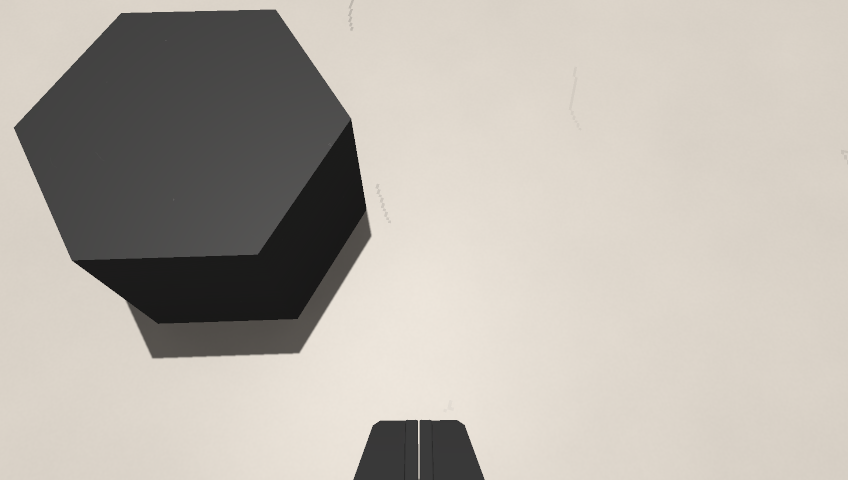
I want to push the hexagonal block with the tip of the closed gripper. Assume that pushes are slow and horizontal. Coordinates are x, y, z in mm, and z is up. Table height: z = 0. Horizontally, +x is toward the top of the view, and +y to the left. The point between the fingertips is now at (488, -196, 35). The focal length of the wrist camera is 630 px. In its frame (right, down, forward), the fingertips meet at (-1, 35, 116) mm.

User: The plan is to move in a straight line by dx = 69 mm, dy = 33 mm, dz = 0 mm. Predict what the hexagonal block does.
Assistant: It slides, and turns counterclockwise by about 20° (seen from above).

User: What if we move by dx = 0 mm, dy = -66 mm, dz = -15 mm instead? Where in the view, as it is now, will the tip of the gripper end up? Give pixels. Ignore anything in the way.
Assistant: (738, 438)

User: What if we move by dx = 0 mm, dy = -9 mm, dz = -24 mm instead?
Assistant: (459, 442)

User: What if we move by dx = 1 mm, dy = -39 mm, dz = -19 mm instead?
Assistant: (600, 437)

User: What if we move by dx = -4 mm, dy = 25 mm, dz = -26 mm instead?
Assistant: (303, 463)

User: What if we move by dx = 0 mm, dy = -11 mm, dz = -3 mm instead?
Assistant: (477, 431)
